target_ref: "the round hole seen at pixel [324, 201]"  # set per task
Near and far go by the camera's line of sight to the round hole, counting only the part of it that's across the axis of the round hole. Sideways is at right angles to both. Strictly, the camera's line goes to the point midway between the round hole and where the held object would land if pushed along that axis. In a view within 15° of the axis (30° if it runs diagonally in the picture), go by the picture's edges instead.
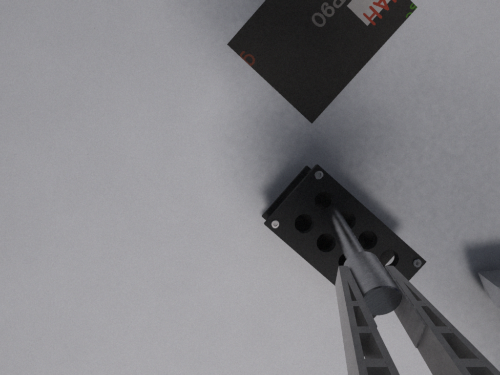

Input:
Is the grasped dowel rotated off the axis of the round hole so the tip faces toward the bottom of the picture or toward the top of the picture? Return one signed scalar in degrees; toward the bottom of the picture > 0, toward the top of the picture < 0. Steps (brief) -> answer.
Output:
Tip at (331, 212)
50 mm back along its center line: (357, 259)
If it were straight, that would be at (362, 226)
The difference has a component of 32.6 px toward the bottom of the picture
At about 1.91 px/mm, that's 32.6 / 1.91 = 17.1 mm
Its tail end leans asin(17.1 / 50) = 20° that way, so its tip points toward the top of the picture
Answer: -20
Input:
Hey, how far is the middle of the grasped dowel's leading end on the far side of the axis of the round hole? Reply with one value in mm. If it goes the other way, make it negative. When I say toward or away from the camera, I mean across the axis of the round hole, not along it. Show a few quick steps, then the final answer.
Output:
Tip at (331, 212), round hole at (324, 201)
Gap along the axis ≈ 4.8 mm
Pushed straight in, it lands at (329, 211)
Its miss has a component of 8.7 px further from the camera
Scale that way ≈ 1.37 px/mm
Offset = 8.7 / 1.37 = 6.4 mm
Answer: 6.4
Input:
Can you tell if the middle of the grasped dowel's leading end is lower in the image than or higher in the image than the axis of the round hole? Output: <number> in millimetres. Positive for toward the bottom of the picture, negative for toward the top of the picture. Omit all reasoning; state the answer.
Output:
5.1
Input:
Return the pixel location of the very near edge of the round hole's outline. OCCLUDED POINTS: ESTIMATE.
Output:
(315, 197)
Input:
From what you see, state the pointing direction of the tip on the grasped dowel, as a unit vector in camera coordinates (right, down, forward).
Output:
[0.00, -0.43, 0.90]
